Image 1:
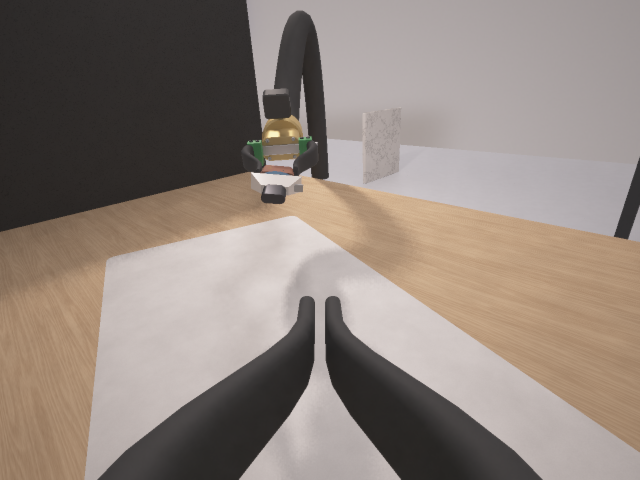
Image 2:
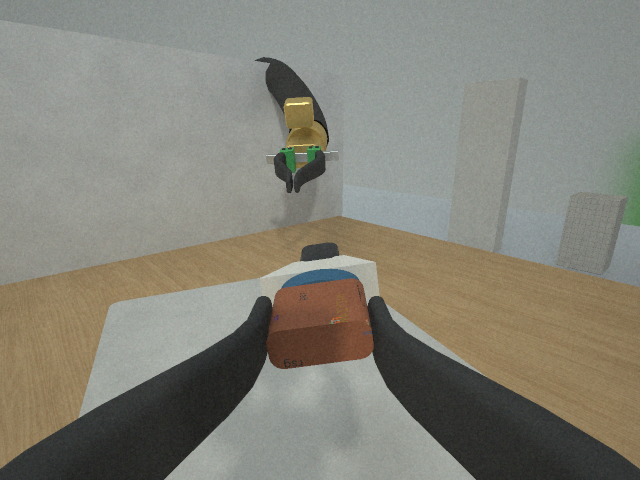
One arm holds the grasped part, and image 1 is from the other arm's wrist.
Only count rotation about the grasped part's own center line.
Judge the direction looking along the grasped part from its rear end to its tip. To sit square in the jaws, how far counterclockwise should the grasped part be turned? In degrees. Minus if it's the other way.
-9
